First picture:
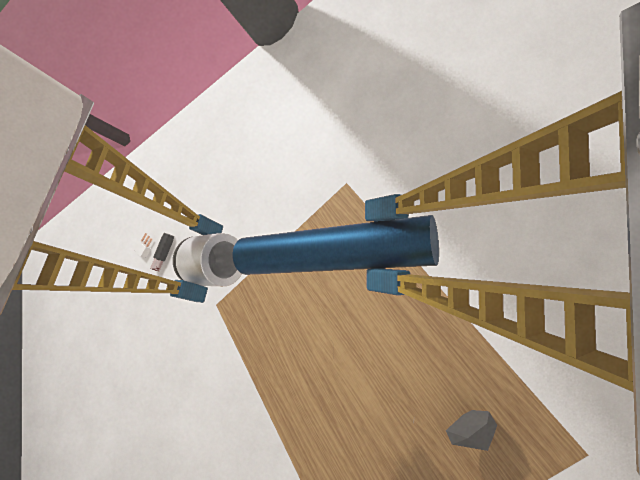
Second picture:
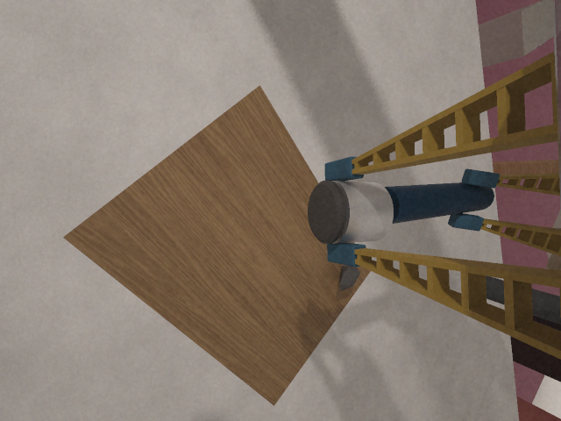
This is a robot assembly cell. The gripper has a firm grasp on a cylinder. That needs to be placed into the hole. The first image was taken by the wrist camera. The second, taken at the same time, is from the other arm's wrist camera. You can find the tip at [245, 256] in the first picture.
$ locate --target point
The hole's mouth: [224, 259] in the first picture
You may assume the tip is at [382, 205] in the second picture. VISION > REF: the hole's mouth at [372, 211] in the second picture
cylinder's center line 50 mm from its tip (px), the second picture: [433, 200]
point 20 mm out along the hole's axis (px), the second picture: [400, 211]
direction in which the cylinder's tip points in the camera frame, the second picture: [-0.86, 0.08, -0.50]
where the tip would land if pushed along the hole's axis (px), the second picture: [366, 205]
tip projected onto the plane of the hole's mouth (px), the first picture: [232, 256]
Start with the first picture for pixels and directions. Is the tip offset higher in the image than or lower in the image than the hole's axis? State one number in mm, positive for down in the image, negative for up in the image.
-1.7
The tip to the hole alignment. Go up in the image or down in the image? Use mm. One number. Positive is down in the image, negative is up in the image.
1.7
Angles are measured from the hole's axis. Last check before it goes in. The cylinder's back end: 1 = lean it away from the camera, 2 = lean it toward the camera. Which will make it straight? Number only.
2
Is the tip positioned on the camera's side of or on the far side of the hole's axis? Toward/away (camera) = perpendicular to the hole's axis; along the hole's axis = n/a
far side
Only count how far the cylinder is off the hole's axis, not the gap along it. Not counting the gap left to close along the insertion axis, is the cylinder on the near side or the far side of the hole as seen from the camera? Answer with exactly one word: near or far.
far
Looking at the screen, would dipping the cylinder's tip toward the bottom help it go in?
No
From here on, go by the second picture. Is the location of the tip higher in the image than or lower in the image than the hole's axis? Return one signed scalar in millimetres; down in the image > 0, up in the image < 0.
-3.4
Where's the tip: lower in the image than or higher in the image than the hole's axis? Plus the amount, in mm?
higher, 3.4 mm
